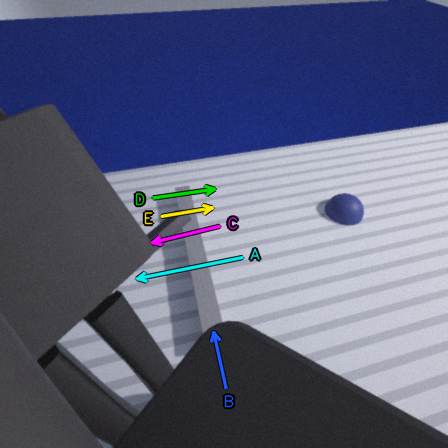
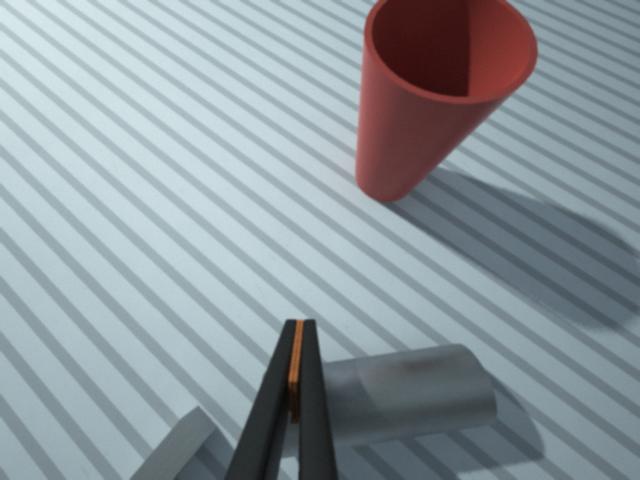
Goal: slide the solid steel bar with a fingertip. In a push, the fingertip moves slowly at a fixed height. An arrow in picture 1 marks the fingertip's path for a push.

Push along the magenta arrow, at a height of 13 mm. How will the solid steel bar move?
It slides, and turns counterclockwise by about 40° (seen from above).

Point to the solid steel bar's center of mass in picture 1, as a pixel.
(195, 253)
